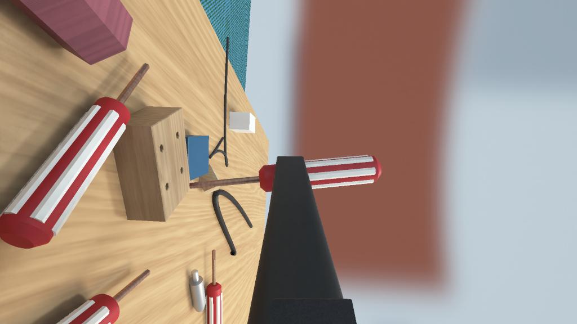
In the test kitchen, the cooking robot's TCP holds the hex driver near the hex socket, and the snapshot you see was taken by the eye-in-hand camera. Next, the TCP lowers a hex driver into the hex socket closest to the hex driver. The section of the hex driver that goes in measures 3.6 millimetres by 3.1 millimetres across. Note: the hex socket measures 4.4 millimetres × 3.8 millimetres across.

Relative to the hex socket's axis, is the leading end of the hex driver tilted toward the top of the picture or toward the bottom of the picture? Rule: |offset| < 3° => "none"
Down
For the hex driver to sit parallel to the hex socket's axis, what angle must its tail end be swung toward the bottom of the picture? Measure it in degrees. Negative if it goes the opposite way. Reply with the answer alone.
8
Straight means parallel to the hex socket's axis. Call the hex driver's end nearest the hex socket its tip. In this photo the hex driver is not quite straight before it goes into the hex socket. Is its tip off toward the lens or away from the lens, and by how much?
Toward the lens, 8°
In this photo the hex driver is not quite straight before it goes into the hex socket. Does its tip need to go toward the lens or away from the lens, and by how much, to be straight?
Away from the lens, 8°
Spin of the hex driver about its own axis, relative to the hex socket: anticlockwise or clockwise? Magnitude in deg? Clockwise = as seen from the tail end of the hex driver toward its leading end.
Hard to tell from this view: probably between 44° clockwise and 26° anticlockwise. I'd look again from closer, or from another side.
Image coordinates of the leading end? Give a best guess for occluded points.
[189, 185]
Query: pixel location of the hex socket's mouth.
[167, 186]
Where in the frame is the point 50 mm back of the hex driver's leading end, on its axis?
[280, 177]
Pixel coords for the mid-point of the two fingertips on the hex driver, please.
[289, 174]
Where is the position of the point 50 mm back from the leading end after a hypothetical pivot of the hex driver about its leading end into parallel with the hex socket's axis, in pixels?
[281, 189]
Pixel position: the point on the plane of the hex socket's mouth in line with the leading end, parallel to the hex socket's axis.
[167, 184]
